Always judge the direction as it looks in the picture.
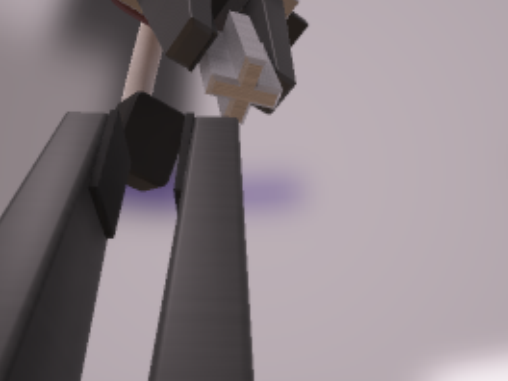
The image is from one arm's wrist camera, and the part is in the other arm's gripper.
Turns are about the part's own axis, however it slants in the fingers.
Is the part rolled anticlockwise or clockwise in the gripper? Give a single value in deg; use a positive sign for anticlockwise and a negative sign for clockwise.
18
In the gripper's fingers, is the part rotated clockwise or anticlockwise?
anticlockwise
